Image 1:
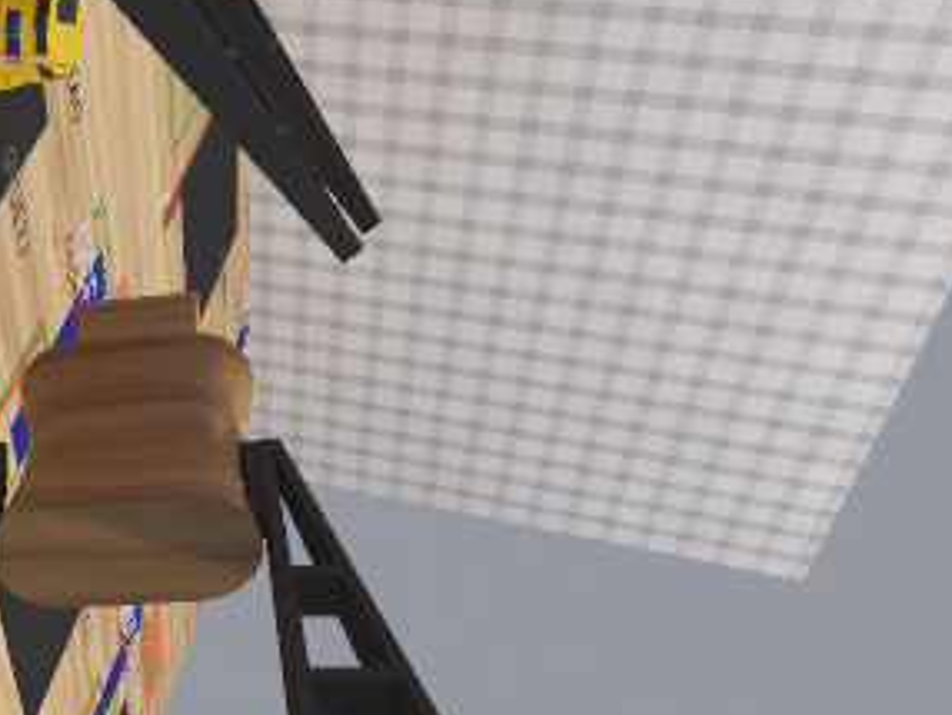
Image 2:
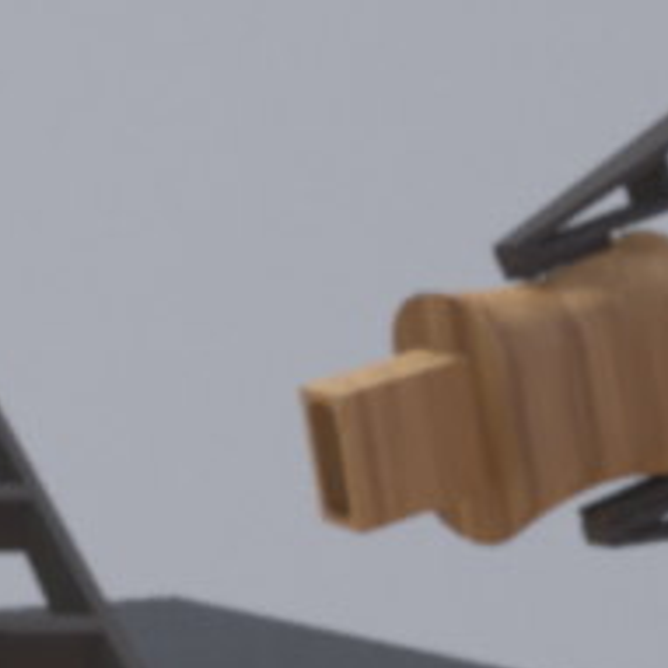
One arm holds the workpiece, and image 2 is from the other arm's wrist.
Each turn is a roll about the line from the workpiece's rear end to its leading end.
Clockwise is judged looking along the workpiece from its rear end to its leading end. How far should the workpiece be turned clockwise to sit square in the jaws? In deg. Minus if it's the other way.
8
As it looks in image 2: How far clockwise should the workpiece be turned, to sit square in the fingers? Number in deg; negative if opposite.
-8
